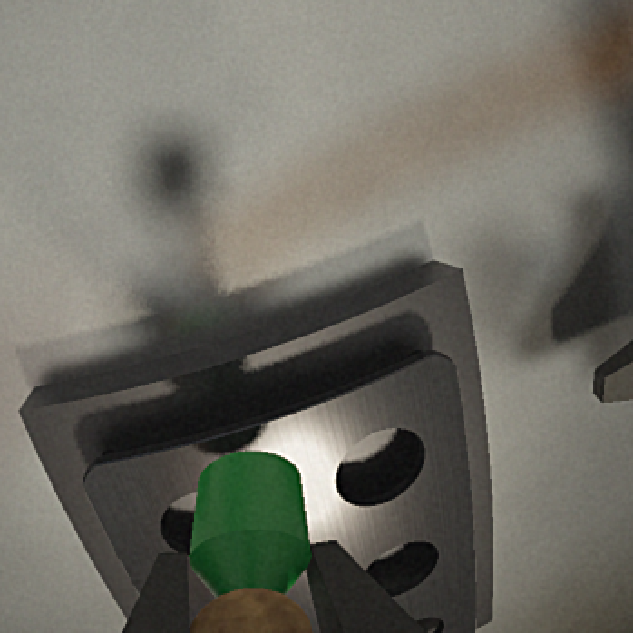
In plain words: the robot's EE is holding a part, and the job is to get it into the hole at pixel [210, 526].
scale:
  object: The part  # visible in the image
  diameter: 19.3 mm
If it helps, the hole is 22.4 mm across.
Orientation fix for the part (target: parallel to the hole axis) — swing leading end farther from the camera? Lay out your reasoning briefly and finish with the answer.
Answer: If it were straight, the part would be seen about 36° from end-on
It's seen about 48° from end-on
Its back end leans 48 - 36 = 12° farther from the camera, so its leading end points closer to the camera
Answer: yes
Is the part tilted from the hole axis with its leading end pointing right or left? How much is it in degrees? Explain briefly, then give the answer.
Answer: Leading end at x=249, y=483
30 mm back along its center line: x=250, y=616
If it were straight, that would be at x=277, y=592
The difference has a component of 29.4 px left
At about 7.18 px/mm, that's 29.4 / 7.18 = 4.1 mm
Its back end leans asin(4.1 / 30) = 8° that way, so its leading end points right
Answer: right, 8°
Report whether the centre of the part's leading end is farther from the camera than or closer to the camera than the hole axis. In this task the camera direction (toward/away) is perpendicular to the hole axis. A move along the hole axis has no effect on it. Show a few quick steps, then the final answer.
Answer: Leading end at x=249, y=483, hole at x=210, y=526
Gap along the axis ≈ 12.8 mm
Pushed straight in, it lands at x=241, y=450
Its miss has a component of 70.0 px closer to the camera
Scale that way ≈ 3.41 px/mm
Offset = 70.0 / 3.41 = 20.5 mm
Answer: closer
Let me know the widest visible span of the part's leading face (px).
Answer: 98 px
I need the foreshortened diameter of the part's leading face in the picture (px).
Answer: 60 px
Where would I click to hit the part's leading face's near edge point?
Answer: x=244, y=451
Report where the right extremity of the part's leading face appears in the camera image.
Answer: x=298, y=477
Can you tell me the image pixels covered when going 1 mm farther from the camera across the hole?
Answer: 3.1
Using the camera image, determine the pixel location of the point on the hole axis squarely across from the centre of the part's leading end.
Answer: x=214, y=562
